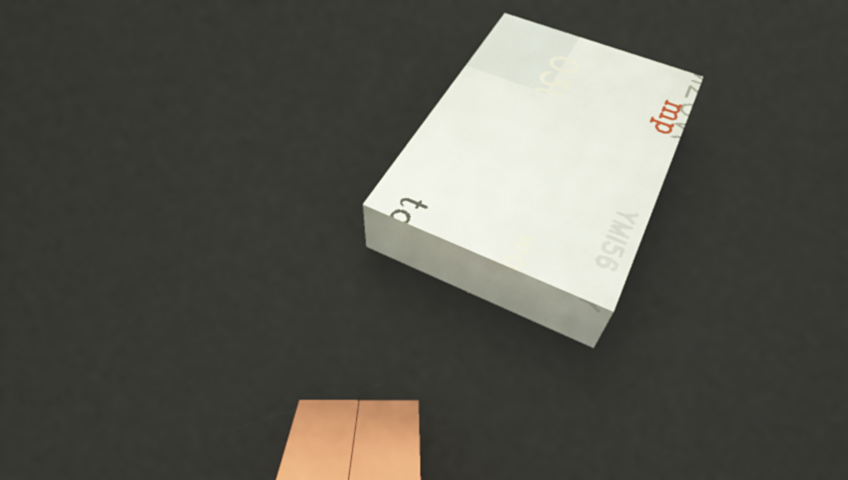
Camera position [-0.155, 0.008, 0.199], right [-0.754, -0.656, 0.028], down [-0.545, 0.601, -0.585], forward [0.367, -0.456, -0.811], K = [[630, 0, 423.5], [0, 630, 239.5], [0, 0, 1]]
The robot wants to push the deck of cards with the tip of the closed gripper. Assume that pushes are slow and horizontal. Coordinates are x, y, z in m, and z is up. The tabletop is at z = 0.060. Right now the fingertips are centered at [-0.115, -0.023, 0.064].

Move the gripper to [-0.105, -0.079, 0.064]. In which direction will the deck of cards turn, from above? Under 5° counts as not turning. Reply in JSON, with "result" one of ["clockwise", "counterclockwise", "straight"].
{"result": "straight"}

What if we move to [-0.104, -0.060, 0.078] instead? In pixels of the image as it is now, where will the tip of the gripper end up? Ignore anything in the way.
[434, 248]

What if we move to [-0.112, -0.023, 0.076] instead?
[346, 389]
